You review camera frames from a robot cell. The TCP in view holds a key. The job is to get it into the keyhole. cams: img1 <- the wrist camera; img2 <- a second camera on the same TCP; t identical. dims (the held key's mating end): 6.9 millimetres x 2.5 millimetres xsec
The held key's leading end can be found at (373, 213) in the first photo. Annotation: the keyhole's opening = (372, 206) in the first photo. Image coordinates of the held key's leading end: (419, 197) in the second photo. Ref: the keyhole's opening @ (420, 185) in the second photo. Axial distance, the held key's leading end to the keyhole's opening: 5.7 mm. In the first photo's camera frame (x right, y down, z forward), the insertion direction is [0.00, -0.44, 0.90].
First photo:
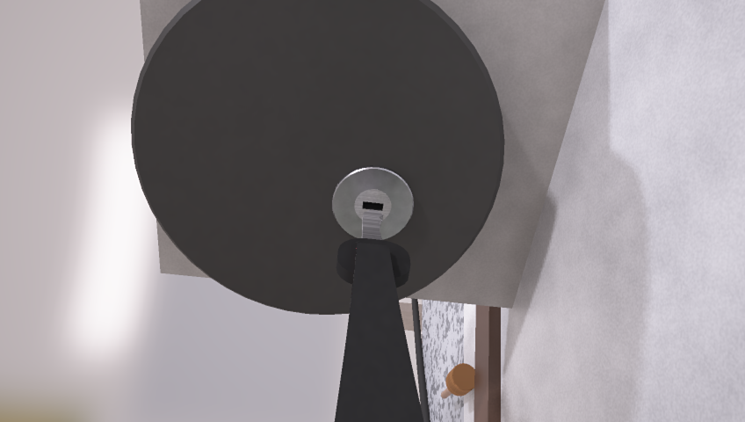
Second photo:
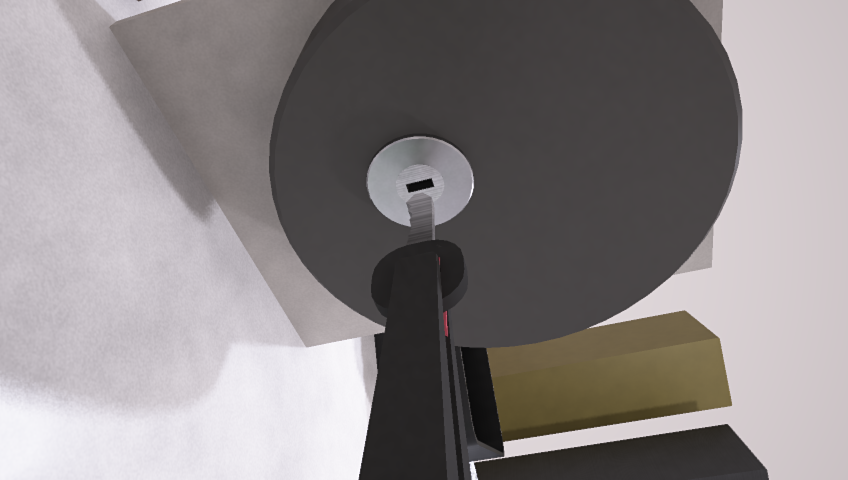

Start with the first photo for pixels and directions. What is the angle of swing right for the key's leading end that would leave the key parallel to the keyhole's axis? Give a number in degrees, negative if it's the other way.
0
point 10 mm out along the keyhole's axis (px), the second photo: (419, 207)
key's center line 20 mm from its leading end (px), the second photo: (419, 245)
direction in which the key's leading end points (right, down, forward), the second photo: [0.00, -0.62, 0.78]
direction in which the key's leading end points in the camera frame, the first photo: [0.00, -0.44, 0.90]
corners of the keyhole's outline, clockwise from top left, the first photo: (363, 201), (383, 203), (382, 210), (362, 208)
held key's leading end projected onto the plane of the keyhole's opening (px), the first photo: (372, 206)
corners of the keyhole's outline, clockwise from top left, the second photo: (405, 184), (431, 178), (434, 186), (408, 192)
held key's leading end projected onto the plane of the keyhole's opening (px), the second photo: (419, 185)
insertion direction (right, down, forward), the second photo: [0.00, -0.62, 0.78]
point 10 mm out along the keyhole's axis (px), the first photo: (372, 219)
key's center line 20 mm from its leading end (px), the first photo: (373, 242)
